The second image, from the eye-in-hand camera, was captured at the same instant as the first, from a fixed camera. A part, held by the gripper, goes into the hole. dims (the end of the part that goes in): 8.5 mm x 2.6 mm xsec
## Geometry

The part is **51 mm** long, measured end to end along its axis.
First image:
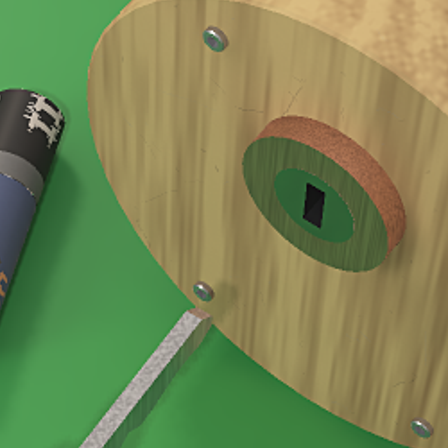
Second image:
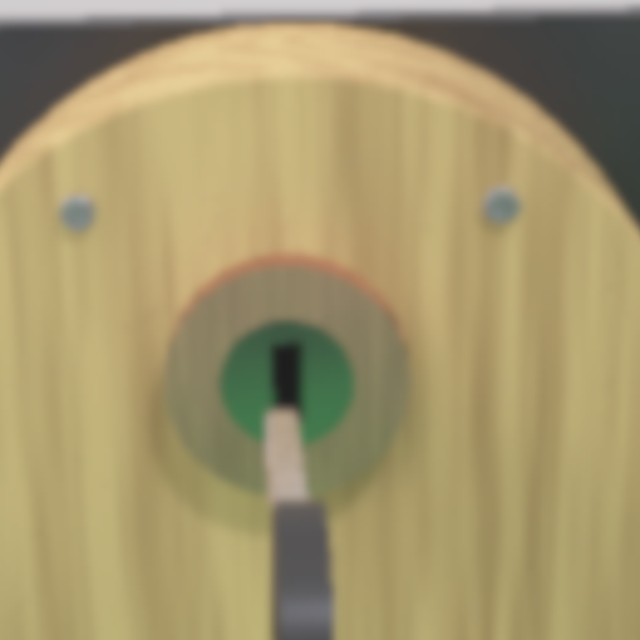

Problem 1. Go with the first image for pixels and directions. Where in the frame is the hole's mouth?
[314, 205]
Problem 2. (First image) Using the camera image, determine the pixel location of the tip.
[204, 316]
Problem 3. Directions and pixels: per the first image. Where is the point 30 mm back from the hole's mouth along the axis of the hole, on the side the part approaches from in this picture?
[195, 343]
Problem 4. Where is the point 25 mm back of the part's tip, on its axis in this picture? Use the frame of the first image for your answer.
[106, 442]
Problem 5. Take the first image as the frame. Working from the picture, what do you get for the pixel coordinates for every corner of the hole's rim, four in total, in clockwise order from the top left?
[307, 181], [325, 192], [321, 229], [303, 218]
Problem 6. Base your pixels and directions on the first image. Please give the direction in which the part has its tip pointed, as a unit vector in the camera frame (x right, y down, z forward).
[0.57, -0.75, 0.33]
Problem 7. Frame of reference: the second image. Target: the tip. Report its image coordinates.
[280, 443]
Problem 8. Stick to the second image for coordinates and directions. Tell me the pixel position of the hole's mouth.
[287, 384]
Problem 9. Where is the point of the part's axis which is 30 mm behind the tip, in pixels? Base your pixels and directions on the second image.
[294, 587]
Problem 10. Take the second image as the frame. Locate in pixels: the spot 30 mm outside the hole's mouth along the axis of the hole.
[283, 494]
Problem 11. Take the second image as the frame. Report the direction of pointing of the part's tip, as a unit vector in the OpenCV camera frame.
[-0.05, -0.30, 0.95]
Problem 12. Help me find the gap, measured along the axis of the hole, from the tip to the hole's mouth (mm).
27.6 mm
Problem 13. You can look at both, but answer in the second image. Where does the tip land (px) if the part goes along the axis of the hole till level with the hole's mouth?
[284, 348]
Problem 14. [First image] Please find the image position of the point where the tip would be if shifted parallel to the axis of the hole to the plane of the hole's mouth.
[314, 188]
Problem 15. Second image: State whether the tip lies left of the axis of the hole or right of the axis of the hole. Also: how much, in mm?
left, 0.4 mm
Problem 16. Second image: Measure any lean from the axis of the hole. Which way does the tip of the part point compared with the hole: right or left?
Left
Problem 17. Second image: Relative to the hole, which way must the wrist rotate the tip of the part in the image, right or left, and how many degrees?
Right, 3 degrees
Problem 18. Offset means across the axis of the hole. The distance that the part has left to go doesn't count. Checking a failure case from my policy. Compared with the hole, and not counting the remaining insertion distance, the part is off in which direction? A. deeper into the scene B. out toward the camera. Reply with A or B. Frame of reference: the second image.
B
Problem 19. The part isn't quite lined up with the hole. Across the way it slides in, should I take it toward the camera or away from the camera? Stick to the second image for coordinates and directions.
away
